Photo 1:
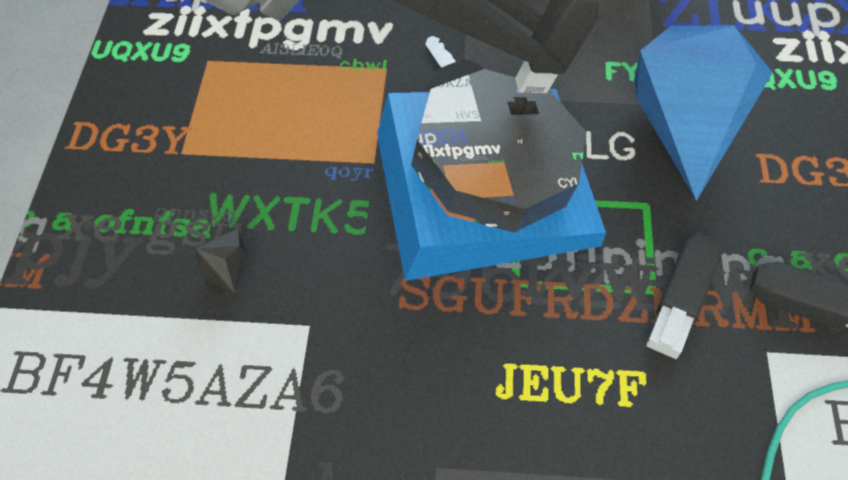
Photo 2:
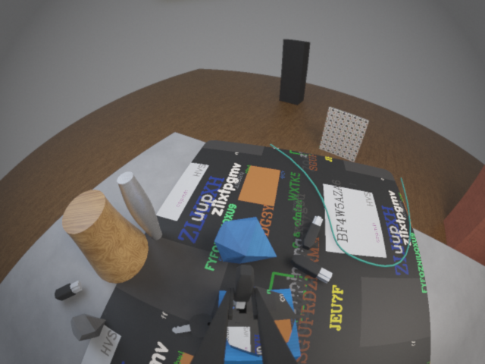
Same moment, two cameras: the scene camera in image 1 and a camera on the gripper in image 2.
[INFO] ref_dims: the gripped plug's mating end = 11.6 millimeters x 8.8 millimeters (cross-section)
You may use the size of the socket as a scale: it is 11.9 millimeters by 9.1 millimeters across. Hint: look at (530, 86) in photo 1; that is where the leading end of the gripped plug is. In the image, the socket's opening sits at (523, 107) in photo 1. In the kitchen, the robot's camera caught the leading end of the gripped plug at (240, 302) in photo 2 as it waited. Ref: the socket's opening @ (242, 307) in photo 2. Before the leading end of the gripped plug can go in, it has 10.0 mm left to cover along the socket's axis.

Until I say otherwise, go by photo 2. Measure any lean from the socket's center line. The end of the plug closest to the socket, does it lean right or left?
It leans left.
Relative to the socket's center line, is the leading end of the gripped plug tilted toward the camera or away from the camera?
Toward
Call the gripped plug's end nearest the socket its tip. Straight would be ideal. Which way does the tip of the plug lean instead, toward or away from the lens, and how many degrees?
Toward the lens, 3°
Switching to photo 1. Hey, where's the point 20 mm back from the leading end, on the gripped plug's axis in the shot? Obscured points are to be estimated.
(549, 52)
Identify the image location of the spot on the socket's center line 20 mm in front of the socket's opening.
(537, 72)
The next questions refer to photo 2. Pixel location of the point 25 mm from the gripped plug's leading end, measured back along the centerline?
(242, 288)
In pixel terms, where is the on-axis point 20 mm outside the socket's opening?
(242, 299)
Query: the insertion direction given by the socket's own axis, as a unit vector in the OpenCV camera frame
[0.01, 0.83, 0.55]
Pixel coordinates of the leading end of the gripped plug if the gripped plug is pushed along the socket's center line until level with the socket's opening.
(240, 306)
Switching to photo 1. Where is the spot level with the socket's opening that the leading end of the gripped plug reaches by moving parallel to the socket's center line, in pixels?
(524, 103)
